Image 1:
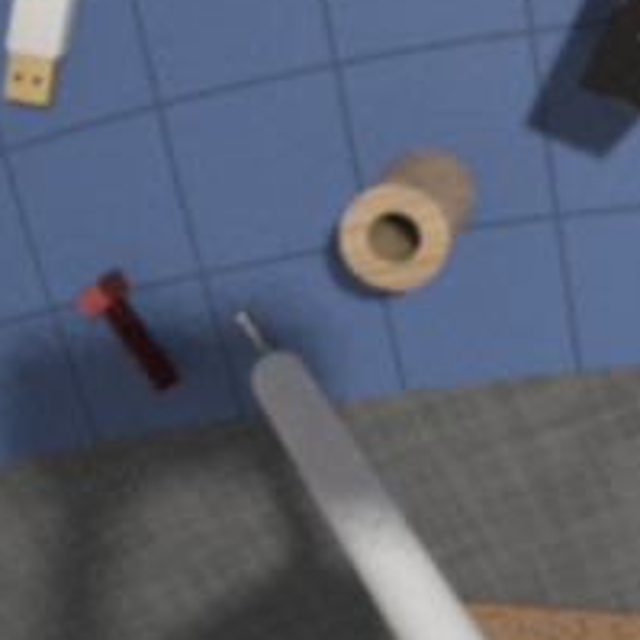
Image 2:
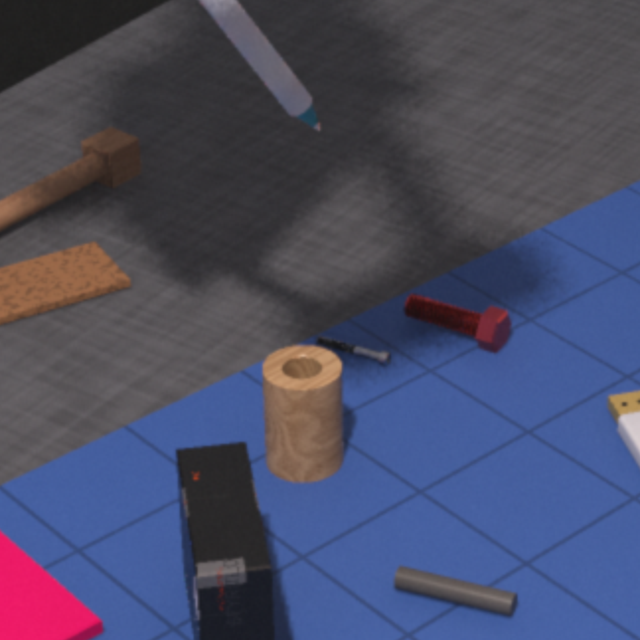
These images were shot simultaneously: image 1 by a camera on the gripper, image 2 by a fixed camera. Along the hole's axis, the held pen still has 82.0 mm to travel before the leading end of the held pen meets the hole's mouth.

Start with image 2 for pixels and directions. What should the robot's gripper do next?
Tilt the held pen's back end 30 degrees right and 12 degrees farther from the camera, pivoting on its leading end. Move the held pen 6.3 mm left and 8.3 mm farther from the camera. Then guide it straight in.
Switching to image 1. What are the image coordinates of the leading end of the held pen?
[260, 347]
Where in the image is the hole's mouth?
[393, 238]
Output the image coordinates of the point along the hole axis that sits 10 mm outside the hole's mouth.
[382, 253]
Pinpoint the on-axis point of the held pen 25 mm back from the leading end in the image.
[308, 426]
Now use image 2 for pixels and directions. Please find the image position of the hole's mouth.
[302, 367]
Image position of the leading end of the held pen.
[319, 129]
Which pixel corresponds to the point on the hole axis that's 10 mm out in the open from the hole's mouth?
[301, 338]
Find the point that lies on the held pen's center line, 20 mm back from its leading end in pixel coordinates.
[279, 79]
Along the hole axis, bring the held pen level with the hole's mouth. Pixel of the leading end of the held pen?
[324, 383]
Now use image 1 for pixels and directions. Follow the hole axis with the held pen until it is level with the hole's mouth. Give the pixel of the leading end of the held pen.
[385, 191]
